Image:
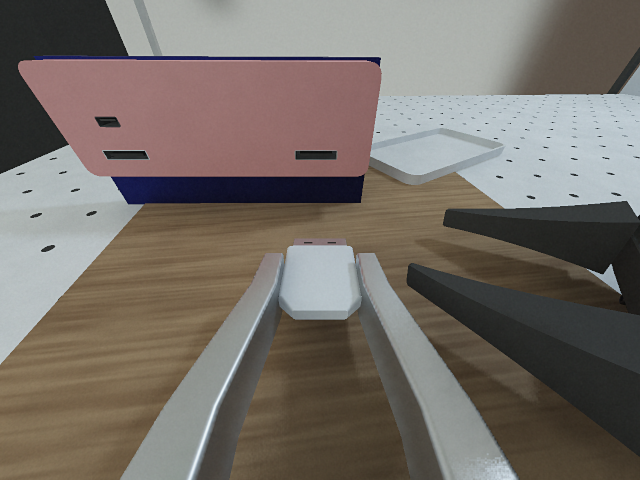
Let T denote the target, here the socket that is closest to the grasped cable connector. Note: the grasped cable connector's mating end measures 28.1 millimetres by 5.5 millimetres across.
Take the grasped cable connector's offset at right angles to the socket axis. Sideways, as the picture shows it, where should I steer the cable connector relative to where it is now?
Further left

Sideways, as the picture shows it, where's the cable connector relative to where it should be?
Too far right

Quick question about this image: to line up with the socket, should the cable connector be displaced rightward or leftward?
It should be displaced leftward.

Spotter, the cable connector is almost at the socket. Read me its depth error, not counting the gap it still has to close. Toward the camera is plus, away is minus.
-25.0 mm

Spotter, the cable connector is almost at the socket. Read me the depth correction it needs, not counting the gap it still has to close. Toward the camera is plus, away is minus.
+25.0 mm

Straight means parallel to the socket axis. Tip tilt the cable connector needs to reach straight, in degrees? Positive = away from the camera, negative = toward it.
-4.2°

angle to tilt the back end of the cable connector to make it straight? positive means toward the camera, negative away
-4.2°

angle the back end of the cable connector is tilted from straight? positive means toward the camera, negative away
+4.2°
